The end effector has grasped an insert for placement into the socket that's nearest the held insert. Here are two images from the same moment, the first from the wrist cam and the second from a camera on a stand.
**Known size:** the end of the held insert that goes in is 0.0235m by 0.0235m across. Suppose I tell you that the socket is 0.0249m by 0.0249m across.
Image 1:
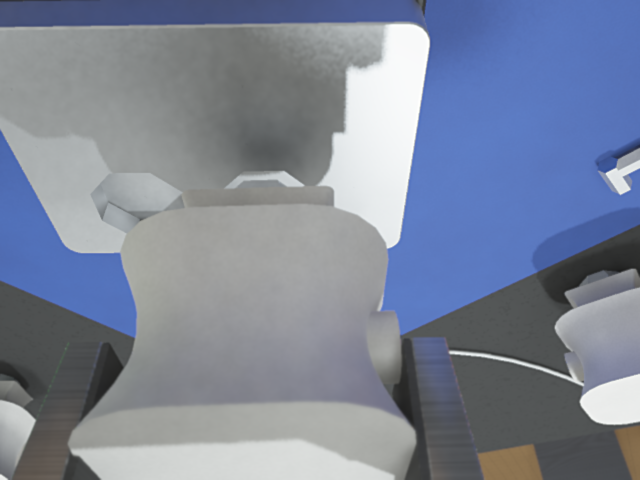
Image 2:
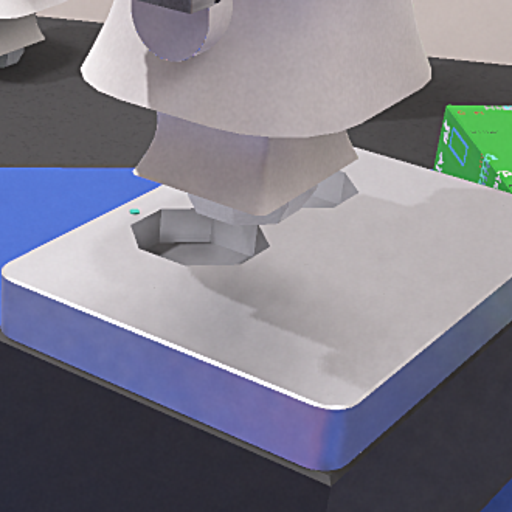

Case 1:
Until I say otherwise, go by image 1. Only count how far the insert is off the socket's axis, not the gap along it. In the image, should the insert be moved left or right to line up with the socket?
Right
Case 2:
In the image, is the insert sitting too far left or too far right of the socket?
Left
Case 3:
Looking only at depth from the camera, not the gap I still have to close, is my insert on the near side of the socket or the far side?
It's on the near side.
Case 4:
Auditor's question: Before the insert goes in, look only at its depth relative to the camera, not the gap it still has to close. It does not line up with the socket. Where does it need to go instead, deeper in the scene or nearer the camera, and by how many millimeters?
Deeper in the scene, 8.7 mm
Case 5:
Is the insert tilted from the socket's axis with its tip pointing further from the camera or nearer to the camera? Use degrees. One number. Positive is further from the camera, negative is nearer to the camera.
0
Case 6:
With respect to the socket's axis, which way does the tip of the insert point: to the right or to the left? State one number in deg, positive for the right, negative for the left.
-1
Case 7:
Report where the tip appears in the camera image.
(263, 207)
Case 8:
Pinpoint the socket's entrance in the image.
(267, 205)
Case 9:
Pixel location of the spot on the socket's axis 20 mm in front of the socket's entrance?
(263, 262)
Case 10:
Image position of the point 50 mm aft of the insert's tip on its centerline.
(254, 395)
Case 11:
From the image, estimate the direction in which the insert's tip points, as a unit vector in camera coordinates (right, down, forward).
[-0.03, -0.75, 0.66]
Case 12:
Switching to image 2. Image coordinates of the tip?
(243, 202)
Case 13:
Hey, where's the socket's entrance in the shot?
(199, 235)
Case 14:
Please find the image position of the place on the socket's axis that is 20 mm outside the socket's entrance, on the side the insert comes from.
(209, 133)
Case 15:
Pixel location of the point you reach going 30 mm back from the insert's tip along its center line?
(260, 37)
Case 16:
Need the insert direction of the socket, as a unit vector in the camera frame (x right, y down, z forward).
[-0.04, 0.82, 0.57]
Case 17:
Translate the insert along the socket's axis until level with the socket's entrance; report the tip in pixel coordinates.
(237, 250)
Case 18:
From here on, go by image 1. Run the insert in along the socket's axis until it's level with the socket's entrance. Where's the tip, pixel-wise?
(265, 181)
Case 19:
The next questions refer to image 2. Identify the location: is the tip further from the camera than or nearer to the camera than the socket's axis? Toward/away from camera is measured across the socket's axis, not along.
Nearer
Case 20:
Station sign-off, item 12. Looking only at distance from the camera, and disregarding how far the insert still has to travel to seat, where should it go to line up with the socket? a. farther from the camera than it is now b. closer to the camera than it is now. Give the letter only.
a
